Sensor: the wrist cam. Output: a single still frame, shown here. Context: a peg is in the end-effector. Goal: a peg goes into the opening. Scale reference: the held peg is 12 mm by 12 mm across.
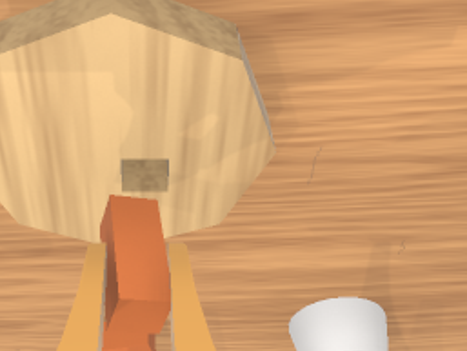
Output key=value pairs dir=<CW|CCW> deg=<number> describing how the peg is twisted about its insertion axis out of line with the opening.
dir=CW deg=15
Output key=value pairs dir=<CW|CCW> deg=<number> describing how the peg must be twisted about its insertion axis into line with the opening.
dir=CCW deg=15
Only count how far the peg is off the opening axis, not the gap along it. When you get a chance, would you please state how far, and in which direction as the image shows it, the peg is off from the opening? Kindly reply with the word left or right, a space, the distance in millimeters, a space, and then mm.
left 4.3 mm
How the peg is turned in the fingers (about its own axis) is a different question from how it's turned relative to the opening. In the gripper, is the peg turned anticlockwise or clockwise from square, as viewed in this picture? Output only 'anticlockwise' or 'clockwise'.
clockwise
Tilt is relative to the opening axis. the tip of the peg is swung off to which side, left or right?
left
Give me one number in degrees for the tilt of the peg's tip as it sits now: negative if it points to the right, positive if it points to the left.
+6°
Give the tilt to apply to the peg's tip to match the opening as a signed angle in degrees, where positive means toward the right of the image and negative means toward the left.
+6°
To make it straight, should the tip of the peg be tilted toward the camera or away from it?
The tip should be tilted 3° toward the camera.
